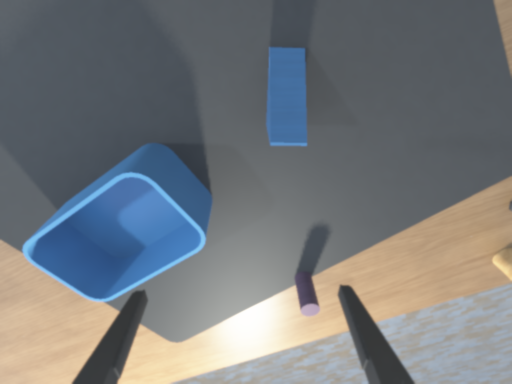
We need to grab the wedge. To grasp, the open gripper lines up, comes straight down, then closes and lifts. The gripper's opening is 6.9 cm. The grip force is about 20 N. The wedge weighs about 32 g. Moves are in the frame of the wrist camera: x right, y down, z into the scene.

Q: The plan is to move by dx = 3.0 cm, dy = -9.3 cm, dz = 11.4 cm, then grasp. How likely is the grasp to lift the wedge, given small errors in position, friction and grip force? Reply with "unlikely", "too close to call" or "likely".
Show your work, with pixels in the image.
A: Open fingertips: (244, 119) and (333, 118)
Their height above the table: 1.2 cm
Way in: clear.
The fingers overlap it by 3.2 cm from their tips.
Width at the pads: 2.5 cm
Once gripped, the pads press on it head-on.
Weight: about 32 g
Center of mass: (285, 104), 1.2 cm horizontally from the middle of where it's gripped
The pads can hold that.
Answer: likely
